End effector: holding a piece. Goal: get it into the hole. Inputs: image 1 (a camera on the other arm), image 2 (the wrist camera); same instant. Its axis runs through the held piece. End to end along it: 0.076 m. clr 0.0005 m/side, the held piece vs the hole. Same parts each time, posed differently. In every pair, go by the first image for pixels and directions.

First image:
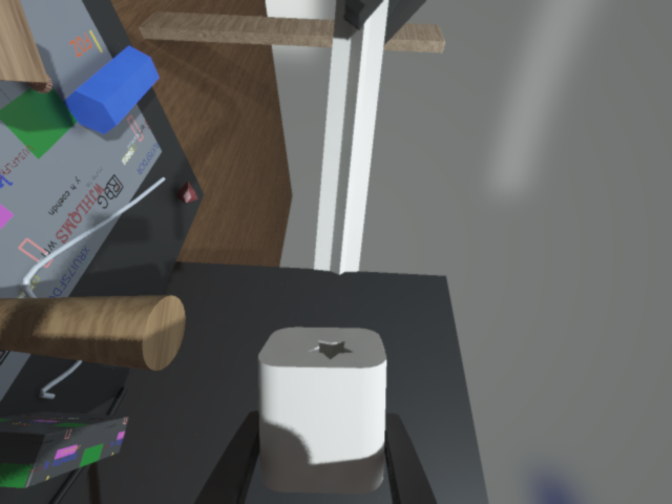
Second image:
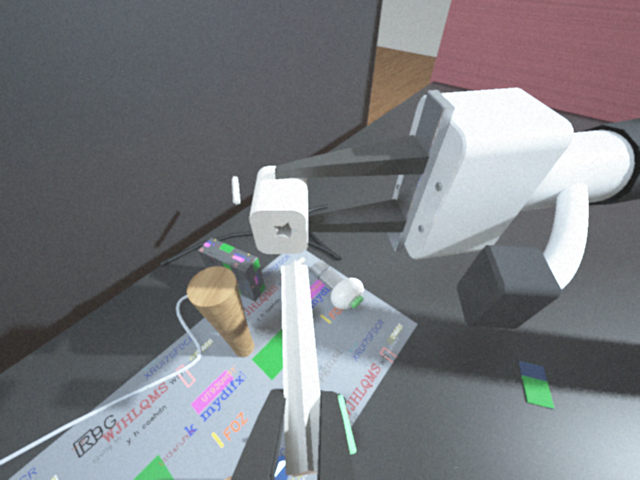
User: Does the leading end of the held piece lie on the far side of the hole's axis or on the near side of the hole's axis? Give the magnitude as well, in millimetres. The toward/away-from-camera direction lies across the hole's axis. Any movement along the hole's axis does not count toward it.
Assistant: 5.9 mm to the near side

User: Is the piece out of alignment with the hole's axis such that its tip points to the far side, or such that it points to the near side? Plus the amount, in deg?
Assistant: 5° to the far side

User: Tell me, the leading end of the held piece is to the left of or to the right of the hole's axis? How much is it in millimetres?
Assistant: 1.0 mm right

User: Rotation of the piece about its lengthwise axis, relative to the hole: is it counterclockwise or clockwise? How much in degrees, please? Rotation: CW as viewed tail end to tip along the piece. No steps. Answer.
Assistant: 12° counterclockwise

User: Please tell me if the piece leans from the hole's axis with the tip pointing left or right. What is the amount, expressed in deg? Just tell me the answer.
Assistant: 5° left

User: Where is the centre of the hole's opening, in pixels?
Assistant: (331, 348)

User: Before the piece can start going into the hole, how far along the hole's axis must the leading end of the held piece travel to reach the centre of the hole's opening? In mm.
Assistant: 25.2 mm

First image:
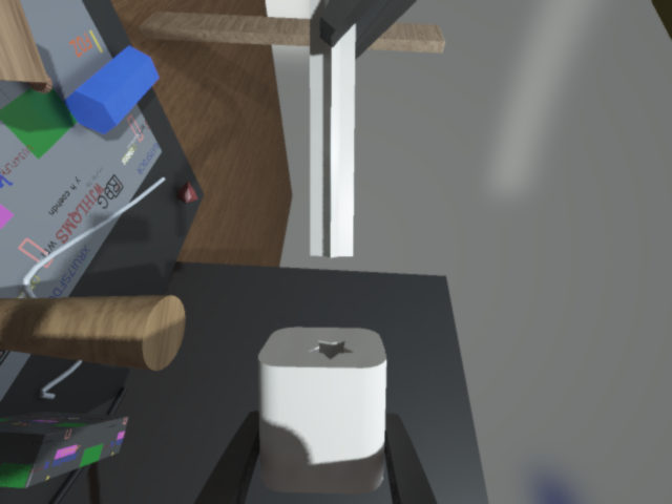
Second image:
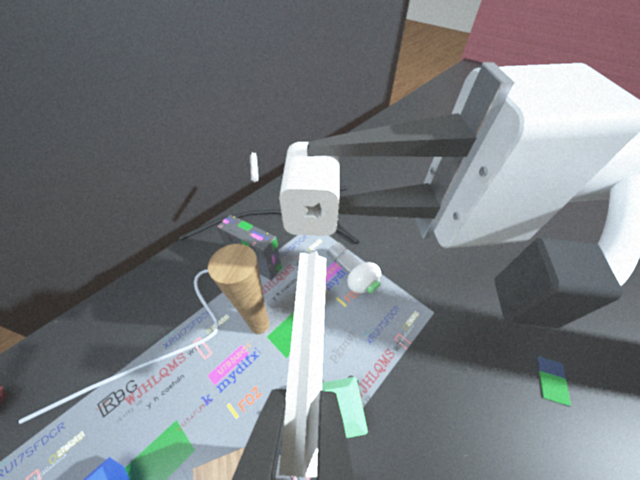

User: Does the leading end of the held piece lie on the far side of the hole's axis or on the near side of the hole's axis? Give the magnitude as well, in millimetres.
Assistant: 0.0 mm

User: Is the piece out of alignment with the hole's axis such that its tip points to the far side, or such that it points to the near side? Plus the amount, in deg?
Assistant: 0°

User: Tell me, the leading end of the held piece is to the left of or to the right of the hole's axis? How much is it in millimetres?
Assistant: 0.0 mm

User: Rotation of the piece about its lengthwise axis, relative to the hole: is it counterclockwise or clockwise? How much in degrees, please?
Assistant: 0°

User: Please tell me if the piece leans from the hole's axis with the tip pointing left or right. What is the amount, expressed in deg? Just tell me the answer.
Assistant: 0°

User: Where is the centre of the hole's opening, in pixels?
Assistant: (331, 348)

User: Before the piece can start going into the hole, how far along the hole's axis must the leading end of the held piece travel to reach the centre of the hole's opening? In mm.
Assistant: 28.1 mm

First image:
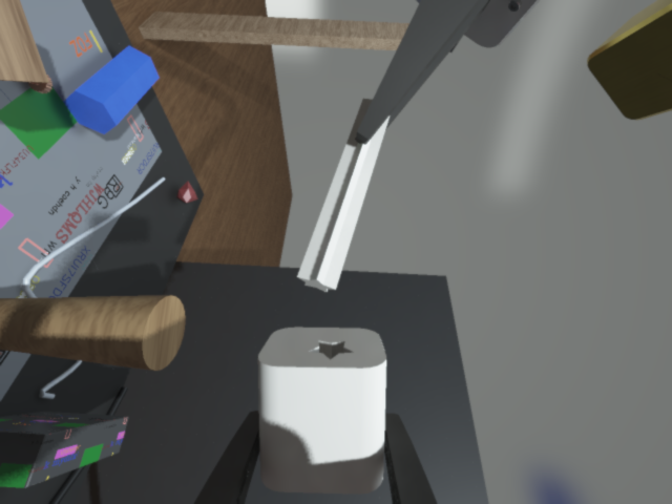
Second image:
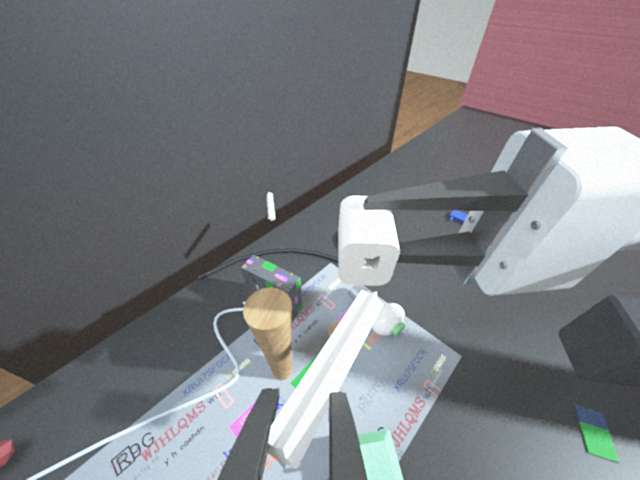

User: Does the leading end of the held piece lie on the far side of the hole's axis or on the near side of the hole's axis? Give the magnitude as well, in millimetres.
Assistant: 2.6 mm to the far side

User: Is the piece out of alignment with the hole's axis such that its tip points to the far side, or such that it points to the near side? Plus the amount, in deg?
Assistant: 27° to the near side

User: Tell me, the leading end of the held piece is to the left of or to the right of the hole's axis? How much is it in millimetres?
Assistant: 4.5 mm left

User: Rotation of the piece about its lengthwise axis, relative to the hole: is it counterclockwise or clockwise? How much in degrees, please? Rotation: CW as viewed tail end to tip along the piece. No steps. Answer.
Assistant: 3° counterclockwise

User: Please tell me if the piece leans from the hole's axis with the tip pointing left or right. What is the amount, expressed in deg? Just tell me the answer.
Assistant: 18° left

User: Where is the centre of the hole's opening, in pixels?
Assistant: (331, 348)

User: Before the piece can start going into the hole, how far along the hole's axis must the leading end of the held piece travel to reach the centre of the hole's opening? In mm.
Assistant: 18.8 mm

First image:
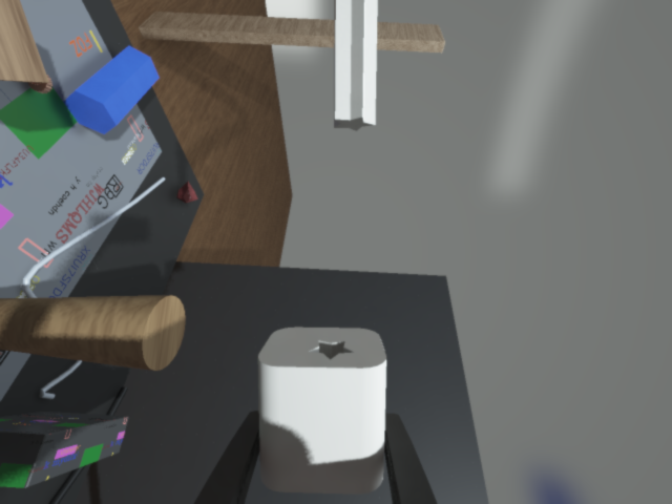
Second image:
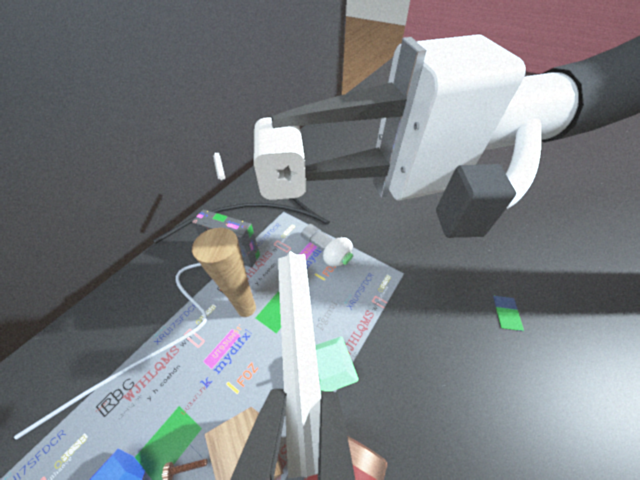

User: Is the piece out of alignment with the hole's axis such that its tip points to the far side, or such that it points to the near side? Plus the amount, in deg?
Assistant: 0°

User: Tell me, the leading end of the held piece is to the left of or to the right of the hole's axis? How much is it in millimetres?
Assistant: 5.6 mm right

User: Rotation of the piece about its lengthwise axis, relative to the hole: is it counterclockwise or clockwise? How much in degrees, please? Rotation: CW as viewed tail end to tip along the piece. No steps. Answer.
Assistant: 23° counterclockwise

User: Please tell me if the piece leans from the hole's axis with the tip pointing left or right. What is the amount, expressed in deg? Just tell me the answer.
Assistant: 0°

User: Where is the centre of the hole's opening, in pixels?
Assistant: (331, 348)

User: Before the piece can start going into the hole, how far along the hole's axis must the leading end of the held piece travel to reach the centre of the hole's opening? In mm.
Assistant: 64.5 mm

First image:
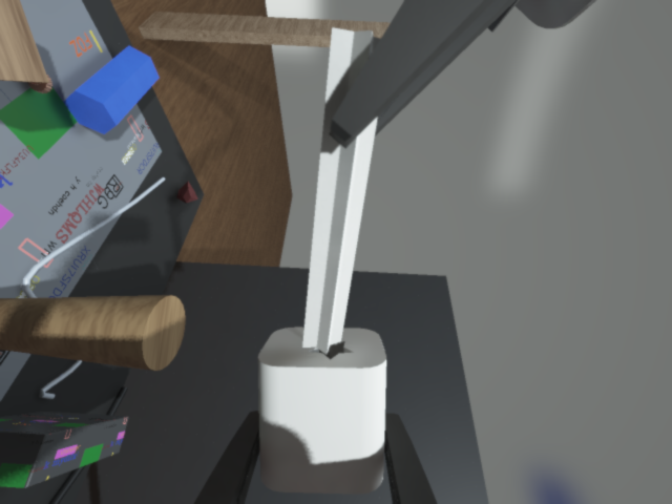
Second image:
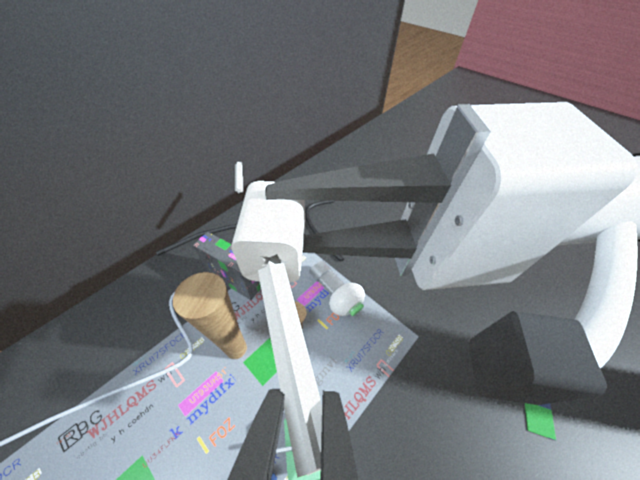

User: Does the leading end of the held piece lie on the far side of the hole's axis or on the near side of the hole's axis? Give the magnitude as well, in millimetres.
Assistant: 1.1 mm to the far side

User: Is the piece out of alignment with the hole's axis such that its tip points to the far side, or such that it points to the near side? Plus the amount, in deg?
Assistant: 19° to the far side

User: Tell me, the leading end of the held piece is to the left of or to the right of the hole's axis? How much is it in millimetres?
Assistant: 3.3 mm left

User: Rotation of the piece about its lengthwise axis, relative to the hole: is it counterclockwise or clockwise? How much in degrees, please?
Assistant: 22° counterclockwise

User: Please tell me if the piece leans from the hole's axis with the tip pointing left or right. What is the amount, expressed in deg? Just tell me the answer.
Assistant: 6° left

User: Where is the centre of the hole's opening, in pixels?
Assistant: (331, 348)

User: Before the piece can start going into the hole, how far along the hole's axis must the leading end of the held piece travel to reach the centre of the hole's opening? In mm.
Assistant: 2.3 mm

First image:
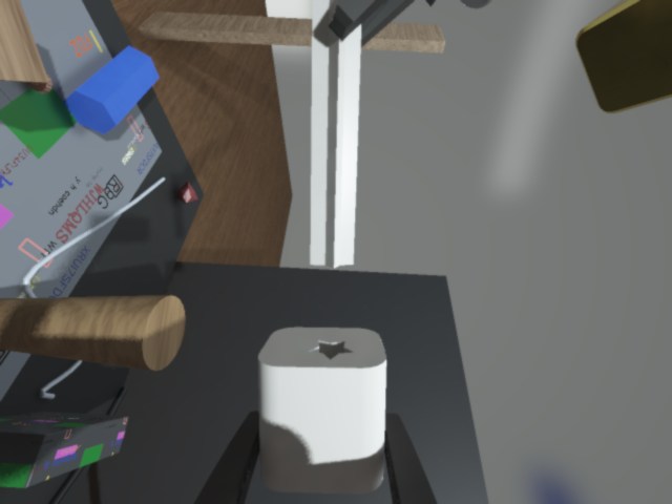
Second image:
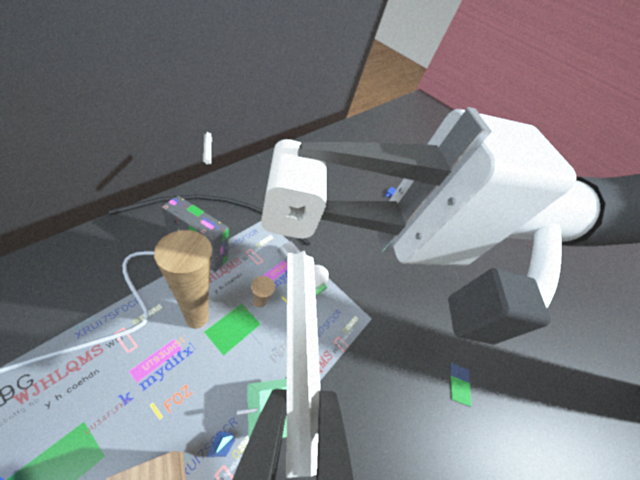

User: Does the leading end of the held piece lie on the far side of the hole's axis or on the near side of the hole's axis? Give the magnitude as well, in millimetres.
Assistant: 2.2 mm to the near side

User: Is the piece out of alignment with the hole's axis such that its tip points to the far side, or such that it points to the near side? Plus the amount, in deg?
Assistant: 4° to the far side

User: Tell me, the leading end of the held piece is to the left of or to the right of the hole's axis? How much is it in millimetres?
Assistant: 0.2 mm left

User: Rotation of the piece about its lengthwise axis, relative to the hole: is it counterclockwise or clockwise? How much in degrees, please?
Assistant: 9° counterclockwise

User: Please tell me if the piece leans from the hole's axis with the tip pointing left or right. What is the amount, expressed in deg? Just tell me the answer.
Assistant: 1° left

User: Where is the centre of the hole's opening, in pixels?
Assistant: (331, 348)

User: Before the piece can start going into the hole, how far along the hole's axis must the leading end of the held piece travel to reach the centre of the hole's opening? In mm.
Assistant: 26.1 mm
